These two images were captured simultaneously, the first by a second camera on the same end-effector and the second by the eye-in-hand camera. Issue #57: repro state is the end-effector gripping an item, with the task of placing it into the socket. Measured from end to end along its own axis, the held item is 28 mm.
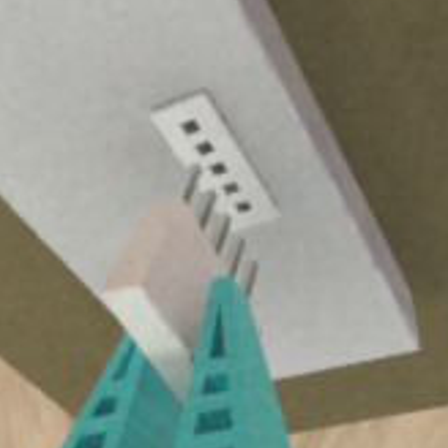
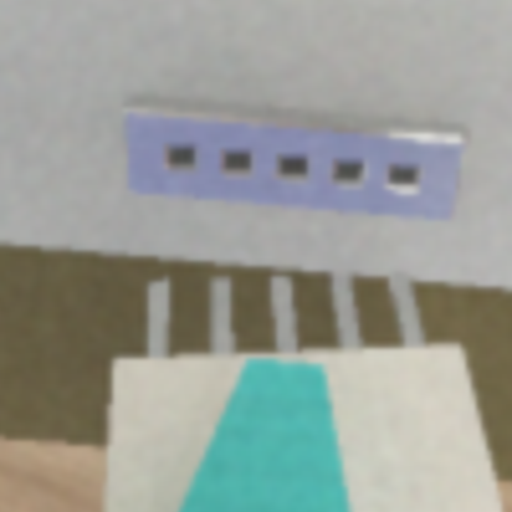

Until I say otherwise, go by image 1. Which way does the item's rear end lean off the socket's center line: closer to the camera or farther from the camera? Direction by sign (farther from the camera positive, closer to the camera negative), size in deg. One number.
-4

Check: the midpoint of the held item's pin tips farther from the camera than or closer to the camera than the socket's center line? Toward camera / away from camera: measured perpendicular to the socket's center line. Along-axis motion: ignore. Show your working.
Image 1: leading end at [225, 217], socket at [218, 170]
Image 2: leading end at [280, 283], socket at [292, 168]
Let g be the gap along the axis, d the offset away from image 1's camera, and s the offset to the right in image 1
s ≈ 1.9 mm
In image 1 it looks 7.2 mm out along the axis: 0.68 g + 0.73 d - 0.01 s = 7.2
In image 2 it looks 9.8 mm out along the axis: 0.68 g - 0.33 d + 0.65 s = 9.8
Solving: g = 12.0 mm, d = -1.3 mm
So: Closer

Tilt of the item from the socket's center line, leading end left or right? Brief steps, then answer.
Leading end at [225, 217]
20 mm back along its center line: [190, 315]
If it were straight, that would be at [216, 325]
The difference has a component of 27.4 px left
At about 7.47 px/mm, that's 27.4 / 7.47 = 3.7 mm
Its rear end leans asin(3.7 / 20) = 11° that way, so its leading end points right
So: Right

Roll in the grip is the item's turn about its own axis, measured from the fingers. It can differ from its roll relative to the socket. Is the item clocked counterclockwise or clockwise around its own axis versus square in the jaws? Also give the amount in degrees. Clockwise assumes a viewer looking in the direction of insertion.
1 deg counterclockwise
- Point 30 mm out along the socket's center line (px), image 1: [203, 318]
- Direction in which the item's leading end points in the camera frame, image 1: [0.22, -0.56, 0.80]
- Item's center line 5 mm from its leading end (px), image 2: [284, 323]
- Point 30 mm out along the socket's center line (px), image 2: [256, 446]
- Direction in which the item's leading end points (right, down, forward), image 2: [-0.11, -0.55, 0.83]
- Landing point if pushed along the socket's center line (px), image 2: [292, 187]
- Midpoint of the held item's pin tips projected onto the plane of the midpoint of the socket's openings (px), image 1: [230, 166]

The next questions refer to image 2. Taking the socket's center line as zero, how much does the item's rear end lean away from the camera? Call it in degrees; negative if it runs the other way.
-8

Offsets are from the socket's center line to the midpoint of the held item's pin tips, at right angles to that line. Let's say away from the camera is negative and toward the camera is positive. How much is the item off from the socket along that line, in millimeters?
-2.3 mm

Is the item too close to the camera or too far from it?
Too far
